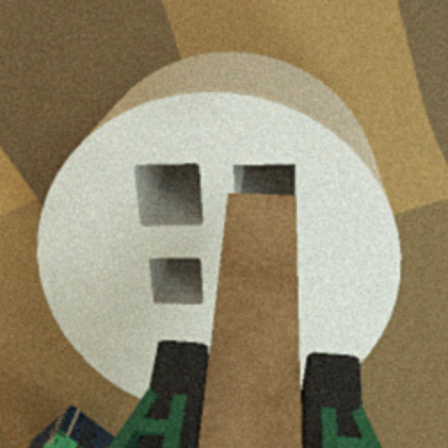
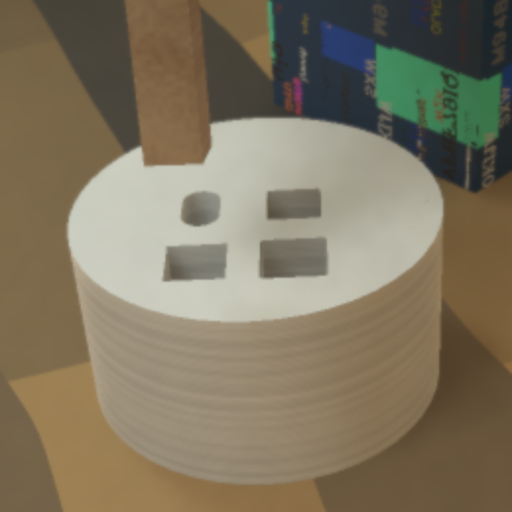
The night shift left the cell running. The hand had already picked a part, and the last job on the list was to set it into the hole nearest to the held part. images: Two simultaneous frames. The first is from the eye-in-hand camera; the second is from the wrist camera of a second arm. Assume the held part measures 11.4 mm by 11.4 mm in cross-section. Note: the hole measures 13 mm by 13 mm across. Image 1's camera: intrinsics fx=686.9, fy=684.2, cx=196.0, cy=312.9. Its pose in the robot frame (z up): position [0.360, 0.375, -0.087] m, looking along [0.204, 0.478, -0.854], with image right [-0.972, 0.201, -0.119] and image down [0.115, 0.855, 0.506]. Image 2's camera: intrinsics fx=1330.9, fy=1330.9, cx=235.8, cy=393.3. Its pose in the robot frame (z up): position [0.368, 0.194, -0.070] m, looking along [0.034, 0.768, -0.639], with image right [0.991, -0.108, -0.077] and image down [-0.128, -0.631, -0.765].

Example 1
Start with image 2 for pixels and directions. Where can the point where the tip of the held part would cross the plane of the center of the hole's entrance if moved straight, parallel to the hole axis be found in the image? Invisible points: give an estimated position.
(192, 277)
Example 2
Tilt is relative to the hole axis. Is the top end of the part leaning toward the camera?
No
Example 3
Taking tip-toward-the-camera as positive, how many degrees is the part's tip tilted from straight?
12 degrees
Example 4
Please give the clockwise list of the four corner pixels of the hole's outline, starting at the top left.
(166, 246), (227, 243), (225, 278), (162, 281)
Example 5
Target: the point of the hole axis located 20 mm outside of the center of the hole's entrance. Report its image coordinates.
(185, 178)
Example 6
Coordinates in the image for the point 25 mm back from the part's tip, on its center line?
(165, 24)
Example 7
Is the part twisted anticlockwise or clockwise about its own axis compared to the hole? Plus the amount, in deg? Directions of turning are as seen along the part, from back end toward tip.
Clockwise, 5°
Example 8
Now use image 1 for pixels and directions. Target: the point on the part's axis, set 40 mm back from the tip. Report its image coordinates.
(251, 401)
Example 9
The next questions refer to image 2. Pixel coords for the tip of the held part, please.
(178, 155)
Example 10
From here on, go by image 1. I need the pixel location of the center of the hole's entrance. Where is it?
(264, 194)
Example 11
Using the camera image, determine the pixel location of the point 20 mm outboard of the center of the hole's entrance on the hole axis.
(261, 232)
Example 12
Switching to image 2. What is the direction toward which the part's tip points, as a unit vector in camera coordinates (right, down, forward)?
[0.08, 0.88, 0.47]
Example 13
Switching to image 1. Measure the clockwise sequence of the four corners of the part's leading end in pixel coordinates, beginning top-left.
(227, 192), (296, 196), (290, 250), (225, 247)
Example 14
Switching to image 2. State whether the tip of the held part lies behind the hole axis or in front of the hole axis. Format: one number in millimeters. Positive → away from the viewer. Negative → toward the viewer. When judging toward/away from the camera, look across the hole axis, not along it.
-5.4
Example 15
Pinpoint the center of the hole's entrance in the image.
(195, 262)
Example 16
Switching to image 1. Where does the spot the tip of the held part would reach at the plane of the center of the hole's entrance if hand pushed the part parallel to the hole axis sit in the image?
(265, 168)
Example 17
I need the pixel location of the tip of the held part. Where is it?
(259, 222)
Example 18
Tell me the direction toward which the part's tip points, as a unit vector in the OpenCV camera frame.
[0.10, -0.67, 0.73]
